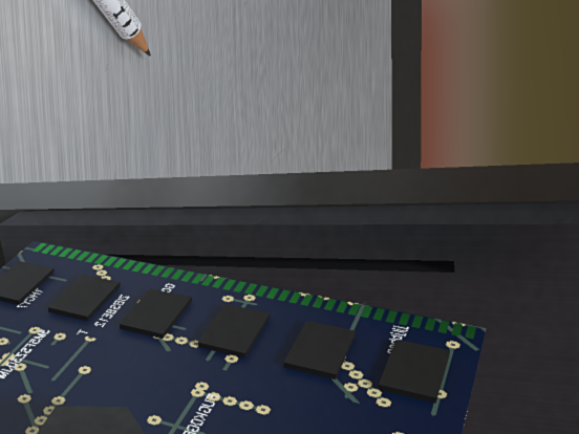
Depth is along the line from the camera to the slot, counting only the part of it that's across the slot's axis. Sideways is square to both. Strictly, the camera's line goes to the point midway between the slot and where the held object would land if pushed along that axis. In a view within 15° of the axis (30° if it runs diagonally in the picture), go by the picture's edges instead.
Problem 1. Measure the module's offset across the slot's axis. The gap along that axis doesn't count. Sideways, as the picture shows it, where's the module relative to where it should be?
Too far right

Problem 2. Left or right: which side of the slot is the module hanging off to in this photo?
right

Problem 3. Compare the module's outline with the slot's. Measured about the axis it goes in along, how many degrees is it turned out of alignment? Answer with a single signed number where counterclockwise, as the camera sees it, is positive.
-10.1 degrees

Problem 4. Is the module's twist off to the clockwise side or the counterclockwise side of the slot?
clockwise

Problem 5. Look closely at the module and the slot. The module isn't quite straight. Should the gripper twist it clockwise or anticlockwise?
anticlockwise

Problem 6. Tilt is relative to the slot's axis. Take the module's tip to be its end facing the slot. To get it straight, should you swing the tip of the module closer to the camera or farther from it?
farther

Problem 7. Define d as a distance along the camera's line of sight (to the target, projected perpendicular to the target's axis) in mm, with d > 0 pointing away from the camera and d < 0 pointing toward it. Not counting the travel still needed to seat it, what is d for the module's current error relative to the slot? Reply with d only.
-4.7

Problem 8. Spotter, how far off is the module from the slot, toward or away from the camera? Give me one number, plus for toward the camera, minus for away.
+4.7 mm

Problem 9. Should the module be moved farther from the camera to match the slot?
Yes

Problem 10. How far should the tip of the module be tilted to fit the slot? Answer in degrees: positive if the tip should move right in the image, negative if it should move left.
+3.6°
